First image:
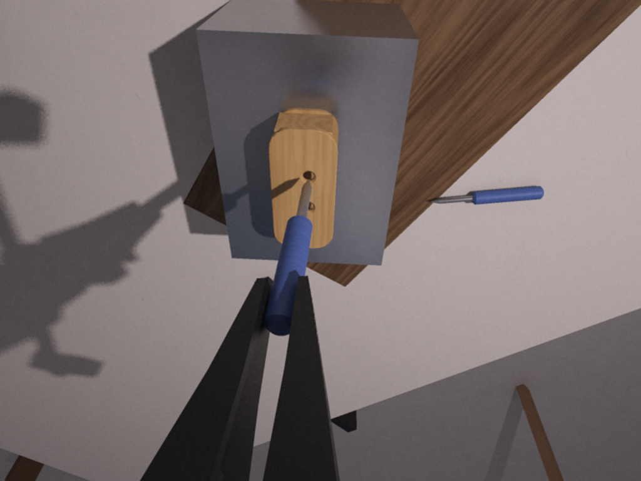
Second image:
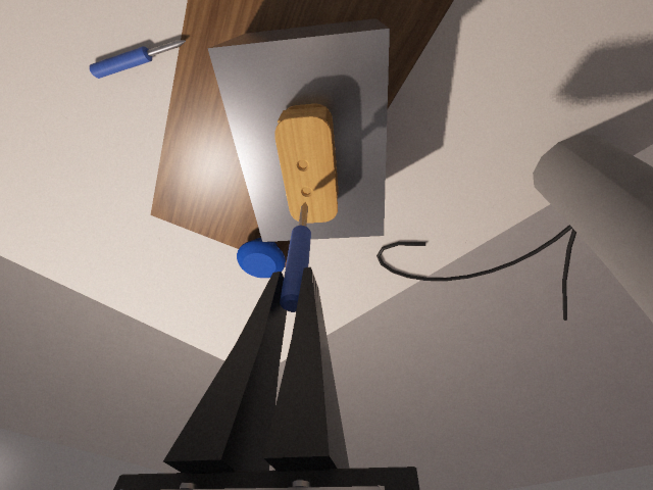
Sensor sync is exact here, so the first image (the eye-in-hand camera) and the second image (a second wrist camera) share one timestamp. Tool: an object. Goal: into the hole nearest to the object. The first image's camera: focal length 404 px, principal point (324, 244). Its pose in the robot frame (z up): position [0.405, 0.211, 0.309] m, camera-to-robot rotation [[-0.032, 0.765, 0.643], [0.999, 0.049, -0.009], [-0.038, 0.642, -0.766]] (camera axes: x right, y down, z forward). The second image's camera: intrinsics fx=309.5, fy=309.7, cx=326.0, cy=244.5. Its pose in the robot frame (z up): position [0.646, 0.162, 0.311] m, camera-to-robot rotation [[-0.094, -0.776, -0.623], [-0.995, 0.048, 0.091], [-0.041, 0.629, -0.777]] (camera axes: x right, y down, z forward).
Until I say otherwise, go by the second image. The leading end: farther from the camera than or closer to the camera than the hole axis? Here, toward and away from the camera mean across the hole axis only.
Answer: Farther
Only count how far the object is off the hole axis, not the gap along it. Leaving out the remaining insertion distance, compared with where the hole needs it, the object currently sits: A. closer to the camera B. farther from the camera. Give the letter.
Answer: B
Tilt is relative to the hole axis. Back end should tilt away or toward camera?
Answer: away
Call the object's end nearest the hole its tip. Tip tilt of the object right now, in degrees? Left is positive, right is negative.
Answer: +2°
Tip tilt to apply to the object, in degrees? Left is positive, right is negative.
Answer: -2°
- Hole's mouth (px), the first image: (308, 177)
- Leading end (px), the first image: (308, 180)
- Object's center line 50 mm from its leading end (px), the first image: (297, 236)
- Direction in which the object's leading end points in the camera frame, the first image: [0.08, -0.66, 0.74]
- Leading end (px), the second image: (305, 202)
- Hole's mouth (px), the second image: (306, 191)
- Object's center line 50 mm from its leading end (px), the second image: (300, 241)
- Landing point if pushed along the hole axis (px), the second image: (306, 196)
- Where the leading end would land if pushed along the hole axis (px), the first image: (309, 171)
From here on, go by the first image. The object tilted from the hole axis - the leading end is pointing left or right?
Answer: Right
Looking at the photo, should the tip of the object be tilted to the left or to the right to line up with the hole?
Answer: To the left.
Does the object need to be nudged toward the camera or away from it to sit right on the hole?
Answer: Away from it
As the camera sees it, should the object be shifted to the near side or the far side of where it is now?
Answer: the far side
